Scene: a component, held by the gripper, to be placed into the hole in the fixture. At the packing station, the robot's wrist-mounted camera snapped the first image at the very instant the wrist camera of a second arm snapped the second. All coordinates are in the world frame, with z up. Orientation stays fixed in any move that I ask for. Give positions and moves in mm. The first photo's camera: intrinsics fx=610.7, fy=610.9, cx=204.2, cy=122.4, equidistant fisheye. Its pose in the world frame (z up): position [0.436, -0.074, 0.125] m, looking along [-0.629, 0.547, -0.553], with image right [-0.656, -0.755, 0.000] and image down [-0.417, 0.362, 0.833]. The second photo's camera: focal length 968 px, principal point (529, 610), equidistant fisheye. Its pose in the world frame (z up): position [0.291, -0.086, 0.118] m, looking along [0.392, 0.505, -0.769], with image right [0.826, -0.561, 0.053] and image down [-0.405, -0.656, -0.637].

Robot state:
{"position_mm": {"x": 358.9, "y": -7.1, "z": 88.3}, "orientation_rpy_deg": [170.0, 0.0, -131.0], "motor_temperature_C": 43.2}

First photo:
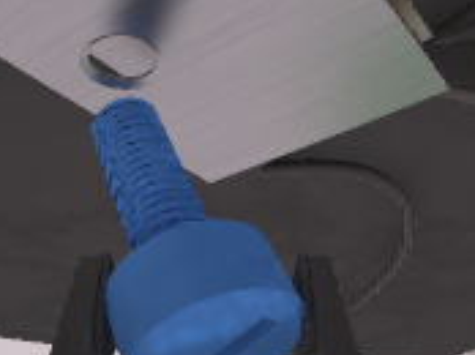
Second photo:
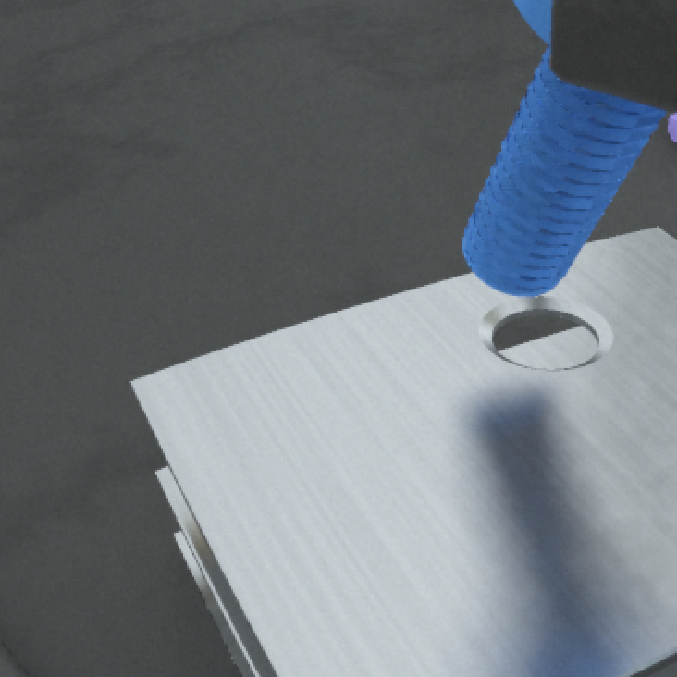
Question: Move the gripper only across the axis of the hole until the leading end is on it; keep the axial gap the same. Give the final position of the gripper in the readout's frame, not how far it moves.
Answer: {"x": 363.7, "y": -9.8, "z": 88.3}

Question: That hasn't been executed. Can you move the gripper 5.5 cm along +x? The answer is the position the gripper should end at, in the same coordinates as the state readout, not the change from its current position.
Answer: {"x": 413.9, "y": -7.1, "z": 88.3}
